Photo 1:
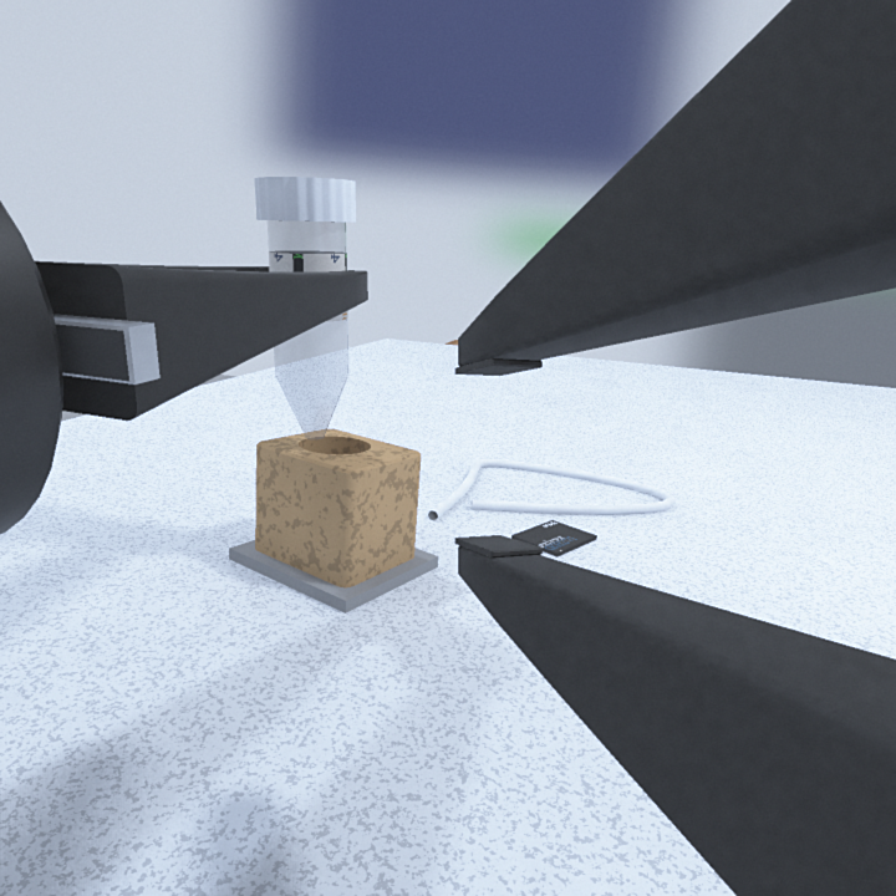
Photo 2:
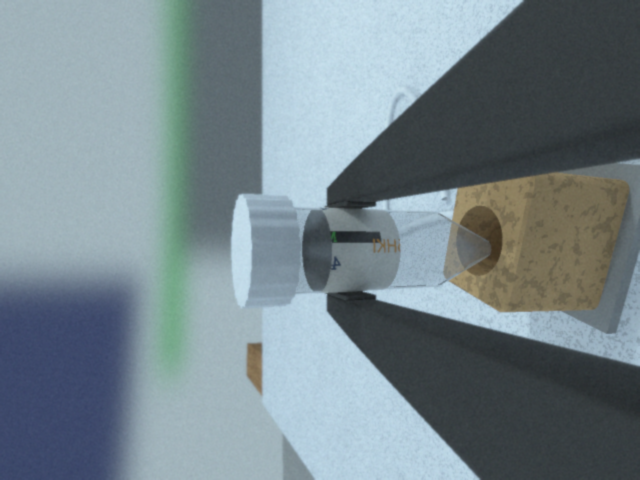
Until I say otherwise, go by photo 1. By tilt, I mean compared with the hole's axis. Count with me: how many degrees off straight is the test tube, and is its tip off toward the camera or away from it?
3 degrees, away from the camera.

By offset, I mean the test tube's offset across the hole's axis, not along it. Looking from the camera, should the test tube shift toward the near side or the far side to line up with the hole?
Far side

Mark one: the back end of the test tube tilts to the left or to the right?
left

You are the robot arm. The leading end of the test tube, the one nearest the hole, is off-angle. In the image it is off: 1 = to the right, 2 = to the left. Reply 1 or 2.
1

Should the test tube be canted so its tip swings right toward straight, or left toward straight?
Left

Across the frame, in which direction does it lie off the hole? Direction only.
left

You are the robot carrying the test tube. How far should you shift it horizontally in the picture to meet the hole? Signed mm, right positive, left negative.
+7.3 mm
